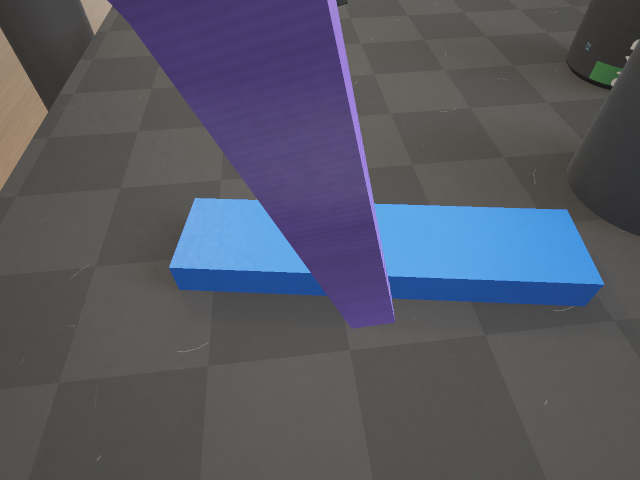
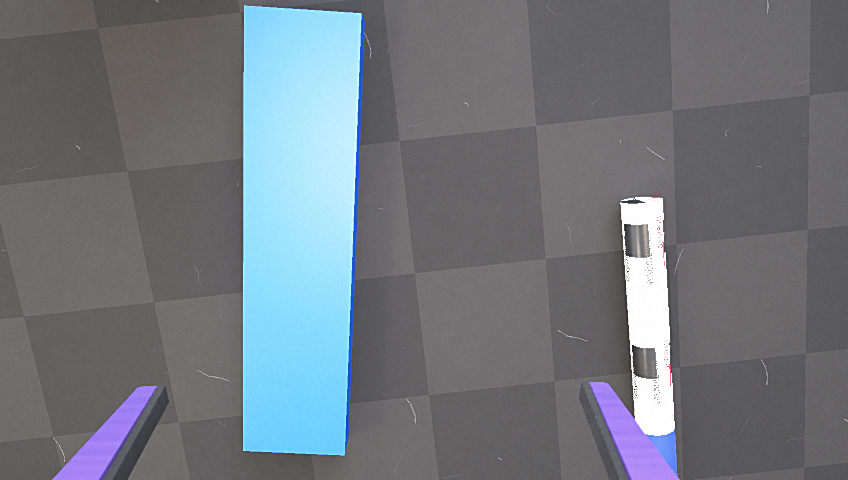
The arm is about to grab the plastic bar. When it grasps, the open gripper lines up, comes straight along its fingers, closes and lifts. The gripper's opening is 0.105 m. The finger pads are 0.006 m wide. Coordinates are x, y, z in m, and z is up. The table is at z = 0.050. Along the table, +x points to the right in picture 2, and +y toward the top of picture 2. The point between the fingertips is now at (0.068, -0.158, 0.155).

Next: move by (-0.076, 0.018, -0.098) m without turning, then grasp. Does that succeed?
No
